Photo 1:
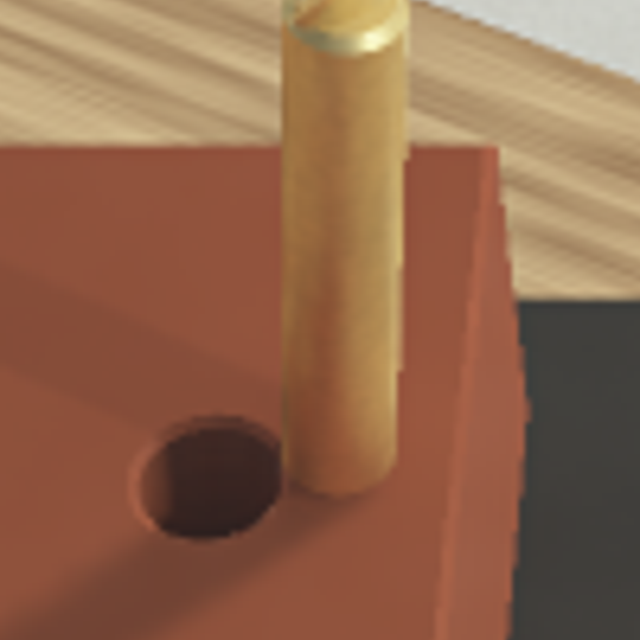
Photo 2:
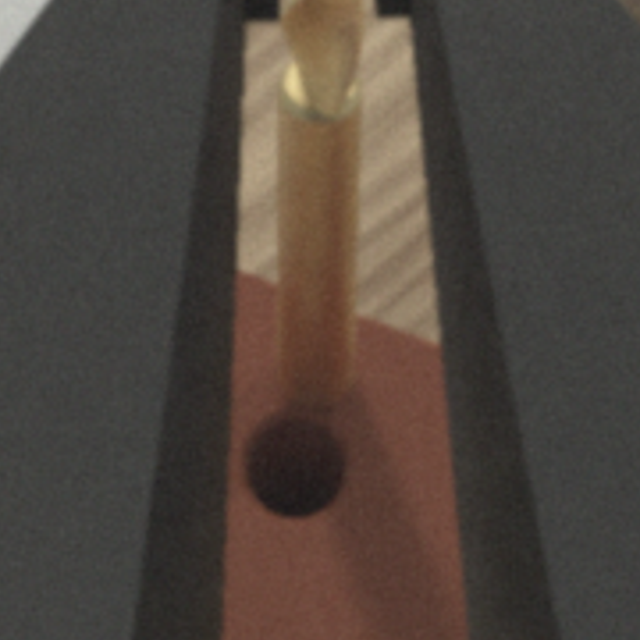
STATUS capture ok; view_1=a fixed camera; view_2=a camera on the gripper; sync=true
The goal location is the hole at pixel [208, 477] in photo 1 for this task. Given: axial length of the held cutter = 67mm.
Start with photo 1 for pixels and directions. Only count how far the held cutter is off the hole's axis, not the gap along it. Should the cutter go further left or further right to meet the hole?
left
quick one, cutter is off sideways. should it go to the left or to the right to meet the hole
to the left
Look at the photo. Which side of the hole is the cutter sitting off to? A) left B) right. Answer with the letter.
B
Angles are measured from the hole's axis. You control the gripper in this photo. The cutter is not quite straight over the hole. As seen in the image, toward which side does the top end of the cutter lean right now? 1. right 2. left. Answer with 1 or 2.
1
